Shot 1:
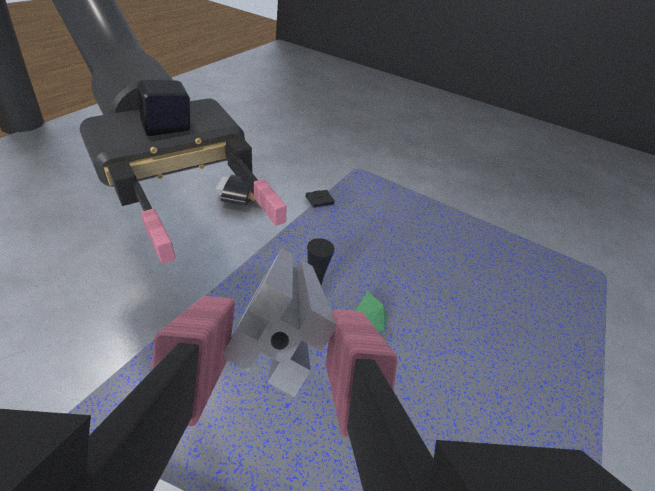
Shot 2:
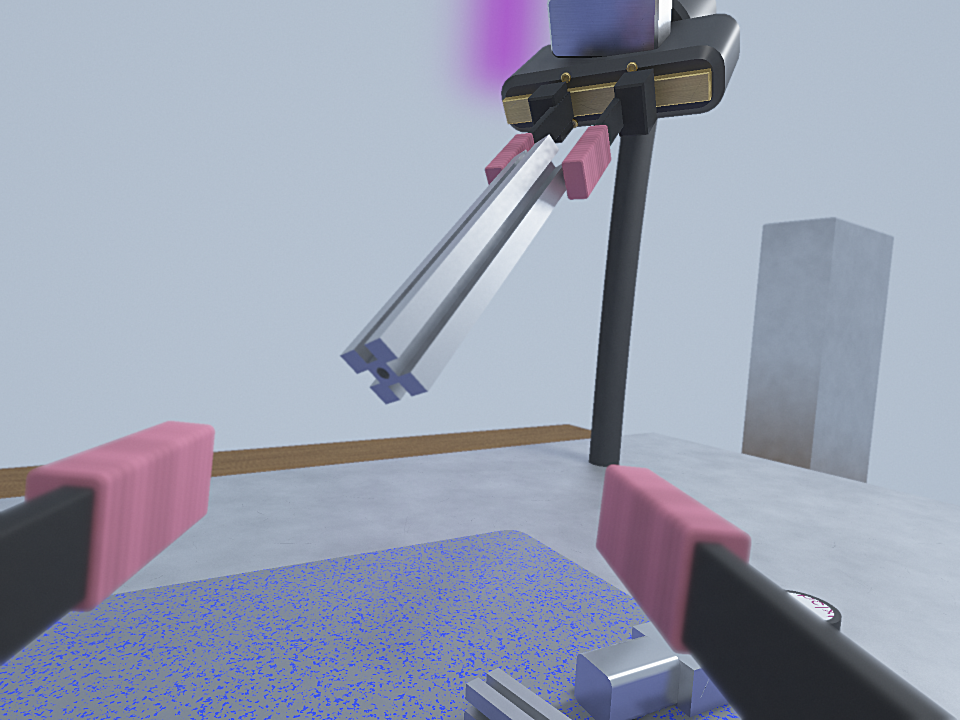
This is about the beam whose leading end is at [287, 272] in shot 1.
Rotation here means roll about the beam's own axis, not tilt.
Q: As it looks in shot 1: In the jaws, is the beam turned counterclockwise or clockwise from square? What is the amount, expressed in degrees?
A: 24° clockwise

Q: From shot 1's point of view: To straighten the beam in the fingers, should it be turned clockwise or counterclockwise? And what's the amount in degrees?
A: 24° counterclockwise
